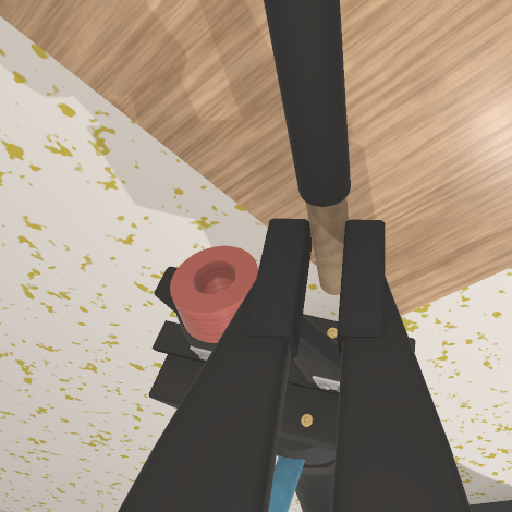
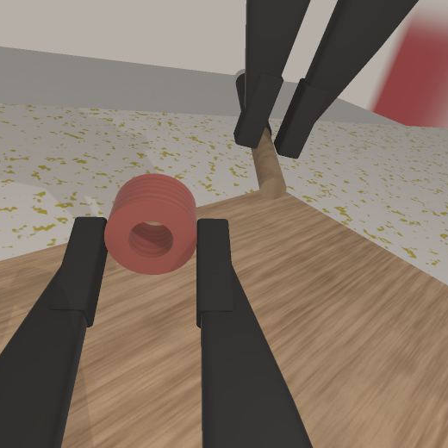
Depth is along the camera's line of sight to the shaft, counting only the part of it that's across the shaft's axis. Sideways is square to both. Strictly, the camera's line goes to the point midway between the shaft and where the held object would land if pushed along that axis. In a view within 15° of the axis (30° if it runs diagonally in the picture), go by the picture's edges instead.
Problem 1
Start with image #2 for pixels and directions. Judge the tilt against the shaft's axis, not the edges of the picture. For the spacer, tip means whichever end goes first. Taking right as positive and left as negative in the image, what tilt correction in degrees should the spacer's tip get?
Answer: 2°

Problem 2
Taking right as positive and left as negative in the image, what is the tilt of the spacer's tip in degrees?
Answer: -2°

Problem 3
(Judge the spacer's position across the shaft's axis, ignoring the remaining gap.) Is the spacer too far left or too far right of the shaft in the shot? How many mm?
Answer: Left, 36.4 mm

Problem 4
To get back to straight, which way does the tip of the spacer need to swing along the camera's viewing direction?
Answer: Toward the camera

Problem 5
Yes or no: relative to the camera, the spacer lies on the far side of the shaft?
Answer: No

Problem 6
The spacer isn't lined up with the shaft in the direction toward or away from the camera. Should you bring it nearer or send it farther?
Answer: Farther
